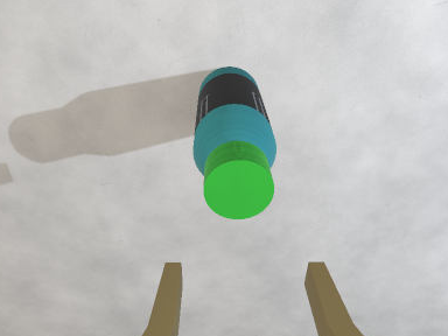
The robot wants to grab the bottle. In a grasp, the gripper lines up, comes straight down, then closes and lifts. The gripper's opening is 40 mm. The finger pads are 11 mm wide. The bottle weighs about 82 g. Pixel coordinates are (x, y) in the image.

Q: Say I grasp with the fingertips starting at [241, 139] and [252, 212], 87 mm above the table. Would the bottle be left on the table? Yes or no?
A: Yes
